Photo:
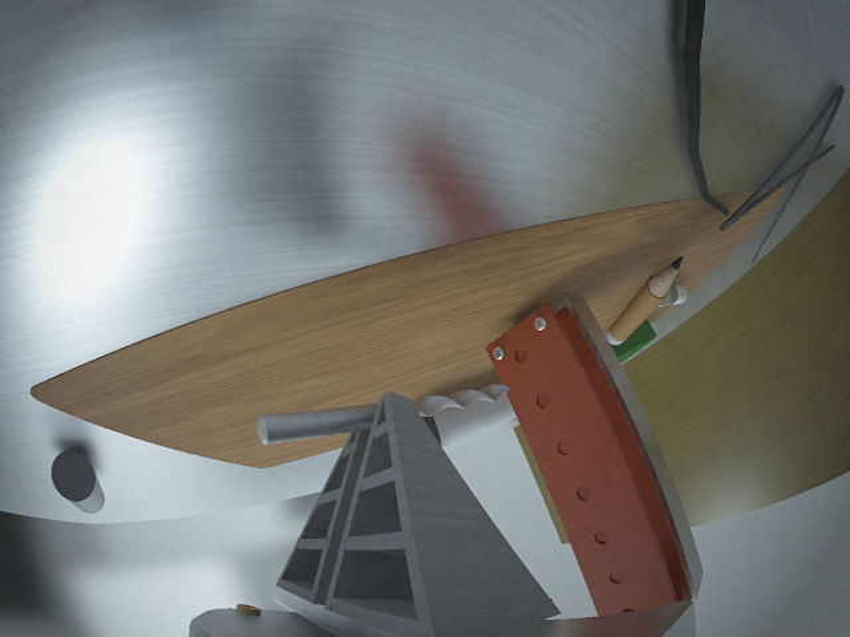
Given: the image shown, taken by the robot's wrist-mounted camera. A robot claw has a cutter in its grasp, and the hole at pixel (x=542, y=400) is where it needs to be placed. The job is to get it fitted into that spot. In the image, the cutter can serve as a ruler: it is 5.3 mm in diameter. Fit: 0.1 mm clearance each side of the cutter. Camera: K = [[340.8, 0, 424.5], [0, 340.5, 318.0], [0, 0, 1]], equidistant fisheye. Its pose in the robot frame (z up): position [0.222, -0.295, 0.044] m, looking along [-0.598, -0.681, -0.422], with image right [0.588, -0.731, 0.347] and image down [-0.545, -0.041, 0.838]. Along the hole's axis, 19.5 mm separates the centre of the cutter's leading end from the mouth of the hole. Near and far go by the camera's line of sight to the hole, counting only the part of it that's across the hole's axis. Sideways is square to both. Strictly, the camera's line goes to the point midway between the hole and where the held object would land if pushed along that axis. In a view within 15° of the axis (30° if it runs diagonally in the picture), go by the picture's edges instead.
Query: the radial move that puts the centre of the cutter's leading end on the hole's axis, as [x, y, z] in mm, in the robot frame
[0.6, 0.0, 7.0]

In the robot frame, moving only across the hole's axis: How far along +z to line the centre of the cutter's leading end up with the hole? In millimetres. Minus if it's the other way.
7.0

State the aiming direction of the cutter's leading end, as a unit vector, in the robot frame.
[0.00, -1.00, 0.00]

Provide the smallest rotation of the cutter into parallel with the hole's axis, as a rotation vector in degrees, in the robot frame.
[0, 0, 0]

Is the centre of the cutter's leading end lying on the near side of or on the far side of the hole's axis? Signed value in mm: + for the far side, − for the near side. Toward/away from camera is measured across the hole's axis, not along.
2.0

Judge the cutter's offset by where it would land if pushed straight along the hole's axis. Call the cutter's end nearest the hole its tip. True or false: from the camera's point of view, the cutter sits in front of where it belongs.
False

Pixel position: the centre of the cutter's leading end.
(503,391)

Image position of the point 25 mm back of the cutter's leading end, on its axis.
(448,402)

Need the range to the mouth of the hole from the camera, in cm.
12.3 cm

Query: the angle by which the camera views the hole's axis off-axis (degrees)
29

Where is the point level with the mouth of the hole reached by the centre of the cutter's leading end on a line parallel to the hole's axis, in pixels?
(533,384)

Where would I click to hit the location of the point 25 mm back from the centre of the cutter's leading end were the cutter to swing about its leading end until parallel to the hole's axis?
(448,402)
